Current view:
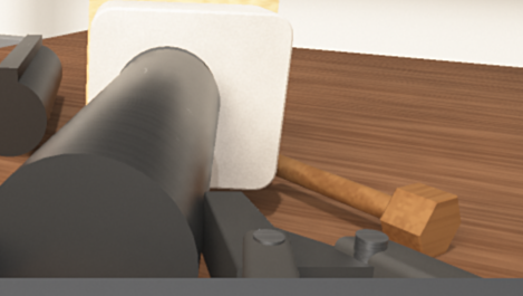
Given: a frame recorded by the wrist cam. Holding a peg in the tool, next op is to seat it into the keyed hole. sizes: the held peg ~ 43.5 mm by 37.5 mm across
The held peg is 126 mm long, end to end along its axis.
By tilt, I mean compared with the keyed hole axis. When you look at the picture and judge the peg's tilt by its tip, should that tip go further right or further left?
The tip should go further left.
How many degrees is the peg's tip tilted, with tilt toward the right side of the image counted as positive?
10°
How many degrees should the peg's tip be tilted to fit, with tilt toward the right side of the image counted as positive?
-10°
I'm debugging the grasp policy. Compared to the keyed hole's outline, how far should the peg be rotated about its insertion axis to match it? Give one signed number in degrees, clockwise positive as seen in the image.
2°
